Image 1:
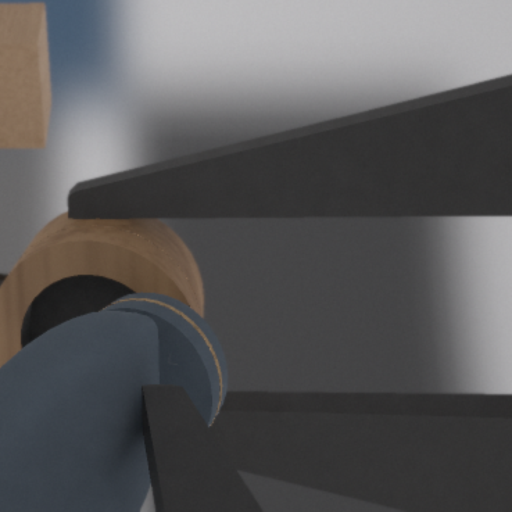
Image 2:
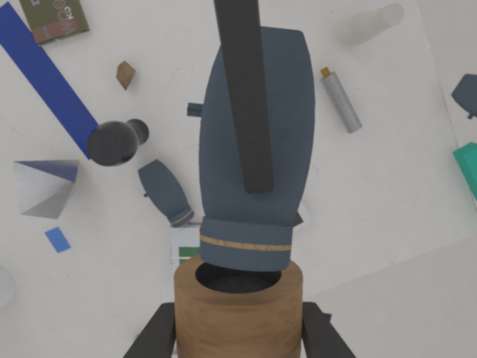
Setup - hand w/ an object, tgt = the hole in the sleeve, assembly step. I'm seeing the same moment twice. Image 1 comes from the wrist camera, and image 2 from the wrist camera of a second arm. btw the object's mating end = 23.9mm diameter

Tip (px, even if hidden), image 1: [156, 363]
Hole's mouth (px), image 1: [91, 344]
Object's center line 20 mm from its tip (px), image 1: [111, 410]
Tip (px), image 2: [243, 261]
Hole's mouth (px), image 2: [238, 271]
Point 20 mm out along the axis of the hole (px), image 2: [237, 207]
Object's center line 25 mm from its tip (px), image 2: [253, 167]
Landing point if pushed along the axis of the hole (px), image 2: [243, 292]
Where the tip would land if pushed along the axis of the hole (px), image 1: [160, 340]

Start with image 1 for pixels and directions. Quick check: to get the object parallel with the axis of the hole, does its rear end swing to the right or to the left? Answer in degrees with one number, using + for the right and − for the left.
15

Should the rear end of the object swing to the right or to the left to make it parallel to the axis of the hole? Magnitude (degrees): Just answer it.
15° right

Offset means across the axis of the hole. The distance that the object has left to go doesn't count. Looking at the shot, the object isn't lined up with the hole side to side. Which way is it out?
Right

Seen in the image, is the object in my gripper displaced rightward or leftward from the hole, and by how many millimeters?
Rightward, 11.4 mm

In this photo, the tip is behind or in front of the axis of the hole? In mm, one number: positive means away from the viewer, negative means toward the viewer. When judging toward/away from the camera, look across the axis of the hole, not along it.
-4.6

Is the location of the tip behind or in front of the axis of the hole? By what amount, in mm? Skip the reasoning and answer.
4.6 mm in front

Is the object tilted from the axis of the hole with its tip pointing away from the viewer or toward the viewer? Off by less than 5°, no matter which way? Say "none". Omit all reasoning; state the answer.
none

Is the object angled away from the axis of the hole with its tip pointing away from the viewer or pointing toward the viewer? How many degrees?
3° away
